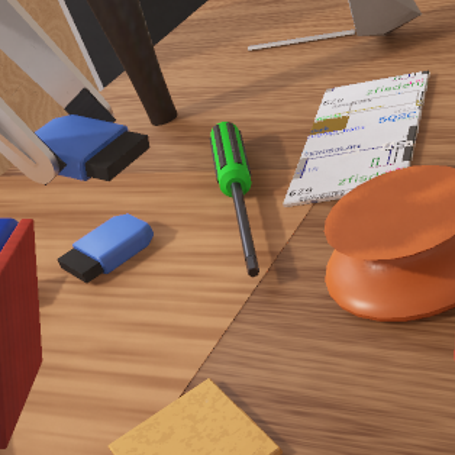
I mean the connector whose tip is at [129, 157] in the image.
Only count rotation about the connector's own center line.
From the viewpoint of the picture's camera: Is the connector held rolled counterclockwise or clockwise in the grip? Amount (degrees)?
5 degrees clockwise
